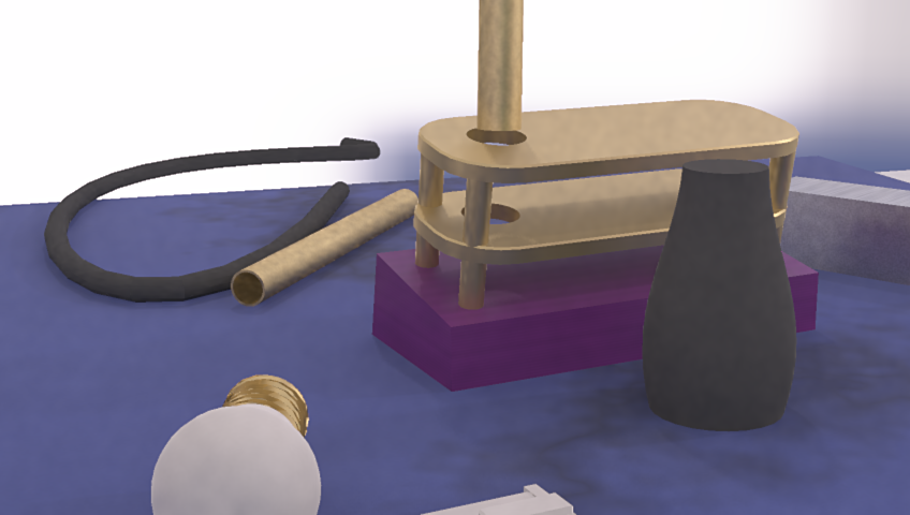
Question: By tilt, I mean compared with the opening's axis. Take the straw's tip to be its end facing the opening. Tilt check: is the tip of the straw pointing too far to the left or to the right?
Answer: right

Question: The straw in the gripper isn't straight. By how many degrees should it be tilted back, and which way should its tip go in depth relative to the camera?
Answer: 11.0°, tip away from the camera

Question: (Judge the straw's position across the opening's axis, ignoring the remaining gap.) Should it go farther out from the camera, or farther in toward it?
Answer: Farther in toward the camera, 2 mm.

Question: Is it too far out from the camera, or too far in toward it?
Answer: Too far out from the camera, 2 mm.

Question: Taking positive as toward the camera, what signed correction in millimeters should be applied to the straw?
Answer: +2 mm
